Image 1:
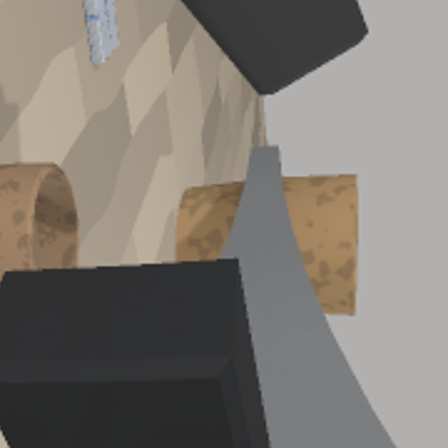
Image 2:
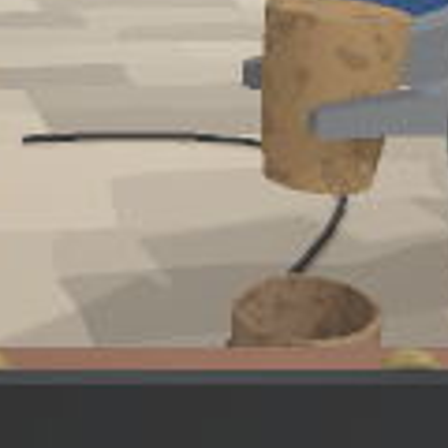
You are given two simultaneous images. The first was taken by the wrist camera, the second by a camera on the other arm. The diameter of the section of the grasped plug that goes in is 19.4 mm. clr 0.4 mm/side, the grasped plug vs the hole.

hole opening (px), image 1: (57, 236)
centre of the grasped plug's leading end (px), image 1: (187, 241)
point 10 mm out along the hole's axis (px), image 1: (119, 235)
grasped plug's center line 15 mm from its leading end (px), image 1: (288, 244)
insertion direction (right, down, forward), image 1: [-1.00, 0.06, 0.08]
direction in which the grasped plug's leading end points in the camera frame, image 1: [-0.99, 0.00, 0.12]
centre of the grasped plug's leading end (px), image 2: (317, 176)
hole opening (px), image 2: (308, 306)
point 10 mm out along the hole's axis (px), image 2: (313, 245)
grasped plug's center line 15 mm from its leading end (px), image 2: (330, 76)
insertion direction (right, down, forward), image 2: [-0.06, 0.94, 0.33]
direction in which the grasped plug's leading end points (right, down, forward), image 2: [-0.11, 0.95, 0.28]
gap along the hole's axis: 20 mm
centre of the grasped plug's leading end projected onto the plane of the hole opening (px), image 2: (306, 302)
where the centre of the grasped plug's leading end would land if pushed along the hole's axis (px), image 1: (58, 243)
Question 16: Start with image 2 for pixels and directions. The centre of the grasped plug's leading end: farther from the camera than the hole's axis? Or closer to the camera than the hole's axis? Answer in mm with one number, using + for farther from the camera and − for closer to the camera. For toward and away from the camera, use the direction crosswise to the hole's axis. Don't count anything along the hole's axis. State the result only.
+1
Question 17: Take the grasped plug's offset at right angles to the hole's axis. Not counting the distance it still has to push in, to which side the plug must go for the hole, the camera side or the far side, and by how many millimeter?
To the camera side, 1 mm.
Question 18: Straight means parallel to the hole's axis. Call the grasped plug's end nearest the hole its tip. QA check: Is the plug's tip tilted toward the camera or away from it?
The tip is tilted 3° toward the camera.
